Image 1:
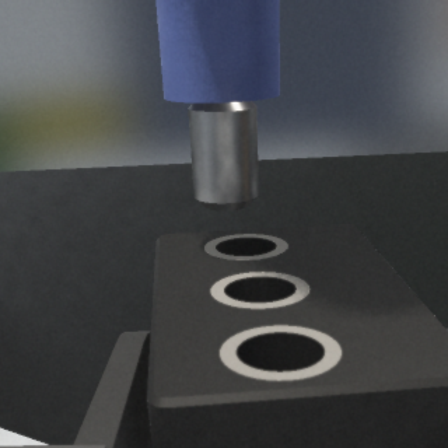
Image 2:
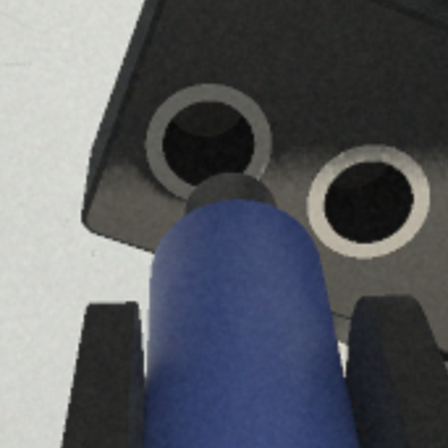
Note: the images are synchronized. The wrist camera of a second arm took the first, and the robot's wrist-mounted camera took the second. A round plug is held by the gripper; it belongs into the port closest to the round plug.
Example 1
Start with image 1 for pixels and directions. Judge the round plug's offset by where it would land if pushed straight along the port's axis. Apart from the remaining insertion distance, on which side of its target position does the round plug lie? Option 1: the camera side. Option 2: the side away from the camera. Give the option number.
1
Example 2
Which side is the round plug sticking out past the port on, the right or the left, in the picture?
left
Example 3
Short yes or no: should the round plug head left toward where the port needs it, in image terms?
No
